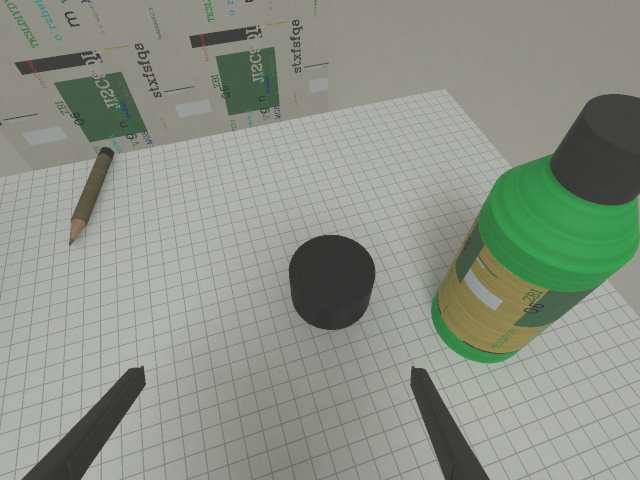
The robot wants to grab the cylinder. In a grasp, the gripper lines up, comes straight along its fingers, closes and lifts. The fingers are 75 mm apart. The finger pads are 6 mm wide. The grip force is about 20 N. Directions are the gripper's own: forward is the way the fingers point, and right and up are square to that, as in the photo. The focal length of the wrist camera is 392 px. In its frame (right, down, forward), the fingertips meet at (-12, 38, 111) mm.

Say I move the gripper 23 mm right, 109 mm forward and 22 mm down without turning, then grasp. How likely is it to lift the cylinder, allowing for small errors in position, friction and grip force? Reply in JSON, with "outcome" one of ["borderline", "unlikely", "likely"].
{"outcome": "likely"}

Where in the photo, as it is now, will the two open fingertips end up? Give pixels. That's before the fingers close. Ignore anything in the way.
(272, 295) and (404, 295)

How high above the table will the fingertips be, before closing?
10 mm
